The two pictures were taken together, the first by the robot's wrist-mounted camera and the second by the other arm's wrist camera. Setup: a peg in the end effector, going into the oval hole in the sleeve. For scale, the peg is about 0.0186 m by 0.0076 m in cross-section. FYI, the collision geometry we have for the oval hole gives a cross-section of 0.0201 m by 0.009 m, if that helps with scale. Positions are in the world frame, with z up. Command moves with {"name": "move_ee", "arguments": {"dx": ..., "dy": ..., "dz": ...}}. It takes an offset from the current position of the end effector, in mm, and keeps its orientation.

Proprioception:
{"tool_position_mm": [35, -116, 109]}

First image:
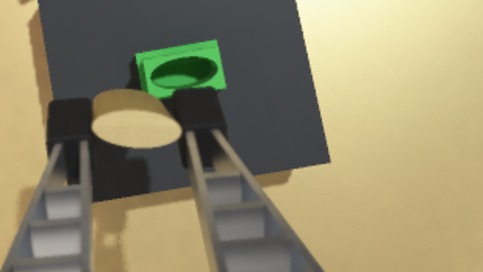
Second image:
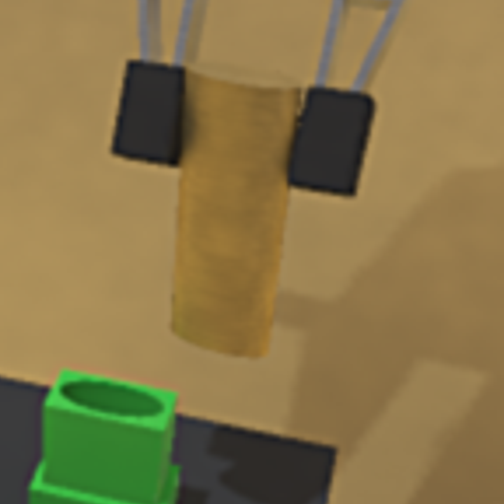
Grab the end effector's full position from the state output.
[35, -116, 109]
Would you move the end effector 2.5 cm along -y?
{"name": "move_ee", "arguments": {"dx": 0, "dy": -25, "dz": 0}}
